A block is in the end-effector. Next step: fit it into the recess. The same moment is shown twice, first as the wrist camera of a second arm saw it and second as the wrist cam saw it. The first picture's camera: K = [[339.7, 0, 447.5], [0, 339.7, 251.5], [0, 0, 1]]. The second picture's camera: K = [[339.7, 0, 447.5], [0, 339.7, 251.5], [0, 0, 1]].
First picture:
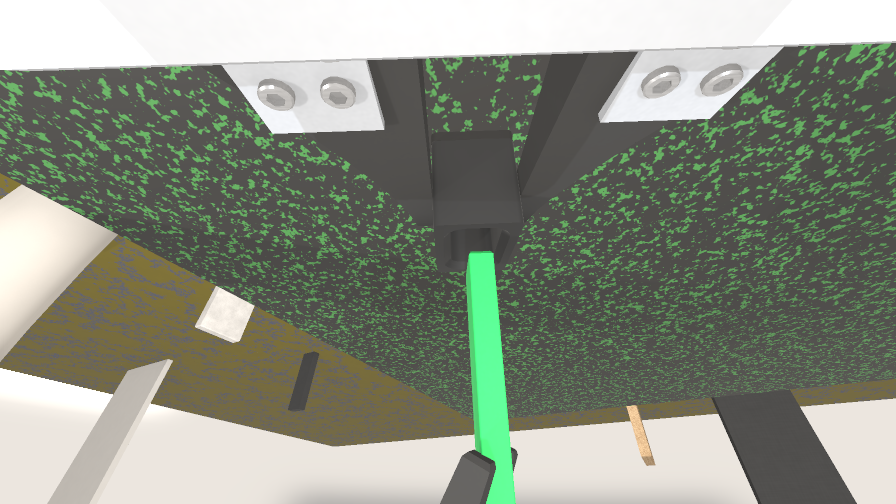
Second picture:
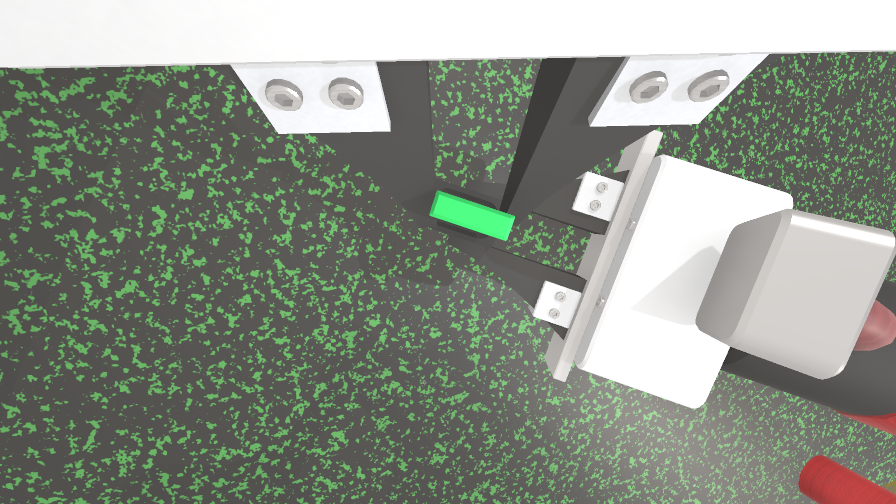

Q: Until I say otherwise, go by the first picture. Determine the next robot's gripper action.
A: It's lined up and straight, so guide it straight in.

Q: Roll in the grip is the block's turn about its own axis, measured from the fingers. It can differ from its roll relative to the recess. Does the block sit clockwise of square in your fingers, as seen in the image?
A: Yes
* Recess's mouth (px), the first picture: x=474, y=251
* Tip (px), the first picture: x=478, y=263
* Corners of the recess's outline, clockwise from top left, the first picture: x=450, y=232, x=504, y=230, x=492, y=266, x=450, y=267
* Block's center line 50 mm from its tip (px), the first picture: x=494, y=489
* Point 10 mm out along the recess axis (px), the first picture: x=476, y=287
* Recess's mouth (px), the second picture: x=463, y=213
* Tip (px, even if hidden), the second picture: x=467, y=216
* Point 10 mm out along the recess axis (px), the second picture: x=463, y=213
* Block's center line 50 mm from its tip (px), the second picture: x=470, y=216
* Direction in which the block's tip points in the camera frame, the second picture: [0.04, -0.10, 0.99]
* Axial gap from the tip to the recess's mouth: 4.1 mm
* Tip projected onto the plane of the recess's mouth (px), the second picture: x=467, y=216
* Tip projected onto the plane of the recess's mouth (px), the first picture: x=477, y=248
